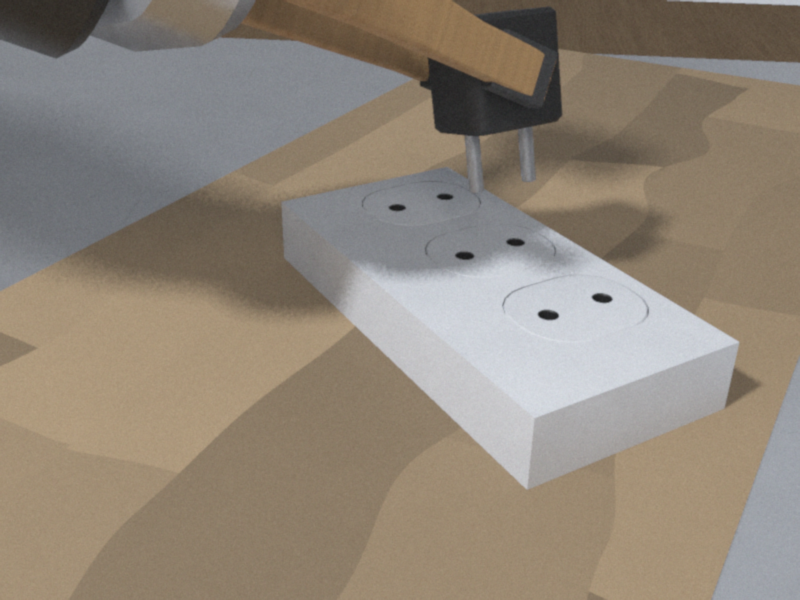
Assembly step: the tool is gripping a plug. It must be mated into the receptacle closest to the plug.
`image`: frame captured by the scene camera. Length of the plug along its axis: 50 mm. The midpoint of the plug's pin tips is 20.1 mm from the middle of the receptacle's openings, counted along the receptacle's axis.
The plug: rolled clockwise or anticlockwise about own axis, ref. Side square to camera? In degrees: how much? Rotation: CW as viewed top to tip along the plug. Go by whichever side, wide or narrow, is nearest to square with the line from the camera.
35° anticlockwise
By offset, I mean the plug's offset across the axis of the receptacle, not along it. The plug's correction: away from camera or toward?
Toward the camera.
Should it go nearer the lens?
Yes
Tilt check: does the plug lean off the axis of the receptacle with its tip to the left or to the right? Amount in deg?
9° right
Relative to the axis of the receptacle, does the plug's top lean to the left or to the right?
left
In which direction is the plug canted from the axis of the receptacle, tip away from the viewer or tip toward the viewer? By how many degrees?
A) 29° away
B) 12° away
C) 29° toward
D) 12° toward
D
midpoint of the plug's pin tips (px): (503, 186)
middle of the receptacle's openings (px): (490, 248)
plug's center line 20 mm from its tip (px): (497, 119)
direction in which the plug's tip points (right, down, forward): [0.11, 0.95, 0.29]
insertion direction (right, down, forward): [-0.01, 0.87, 0.49]
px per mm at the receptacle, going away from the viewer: 1.4
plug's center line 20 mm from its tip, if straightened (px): (508, 122)
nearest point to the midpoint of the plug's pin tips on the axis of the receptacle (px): (494, 188)
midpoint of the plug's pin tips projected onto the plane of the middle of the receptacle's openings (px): (498, 247)
